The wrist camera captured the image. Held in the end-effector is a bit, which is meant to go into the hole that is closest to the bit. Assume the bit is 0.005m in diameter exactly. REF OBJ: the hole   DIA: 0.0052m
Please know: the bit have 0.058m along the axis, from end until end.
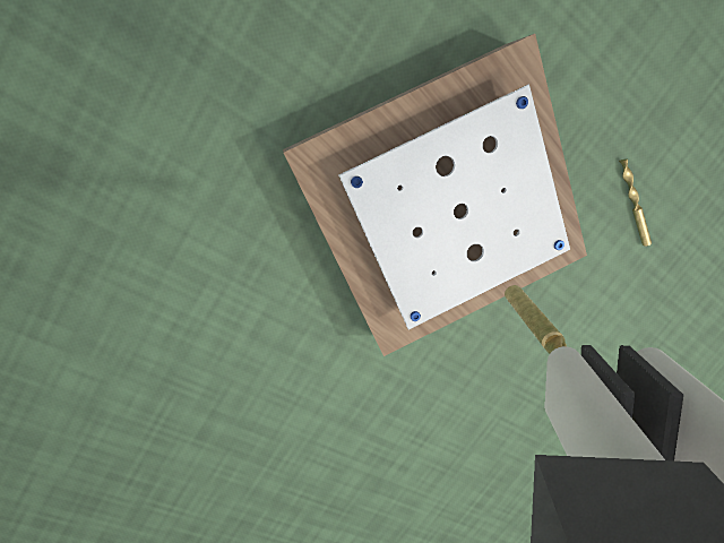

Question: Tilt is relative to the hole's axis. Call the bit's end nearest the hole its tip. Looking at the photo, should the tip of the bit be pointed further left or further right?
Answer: It should be pointed further left.
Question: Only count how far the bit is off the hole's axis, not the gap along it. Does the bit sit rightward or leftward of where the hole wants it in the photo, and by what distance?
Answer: Rightward, 4.0 mm
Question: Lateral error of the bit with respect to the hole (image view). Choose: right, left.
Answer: Right
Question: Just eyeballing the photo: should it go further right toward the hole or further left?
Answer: It should go further left.
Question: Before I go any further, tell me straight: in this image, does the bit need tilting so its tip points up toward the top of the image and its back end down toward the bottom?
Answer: No
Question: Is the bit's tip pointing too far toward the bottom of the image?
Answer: No
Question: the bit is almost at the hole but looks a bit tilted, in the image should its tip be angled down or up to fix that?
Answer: its tip should be angled down.
